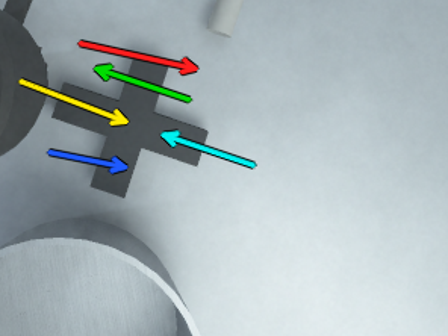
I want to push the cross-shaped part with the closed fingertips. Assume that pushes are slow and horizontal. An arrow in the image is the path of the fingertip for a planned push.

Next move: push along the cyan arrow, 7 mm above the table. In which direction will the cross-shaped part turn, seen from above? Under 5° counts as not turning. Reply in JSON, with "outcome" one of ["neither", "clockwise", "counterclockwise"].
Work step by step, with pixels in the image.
The push goes from [253, 165] to [164, 135].
In the image, it goes mostly left.
The center of mass is at [130, 123].
The push's line passes through the center of mass.
Pushing left, through the center of mass, slides it with almost no turn.
Answer: {"outcome": "neither"}
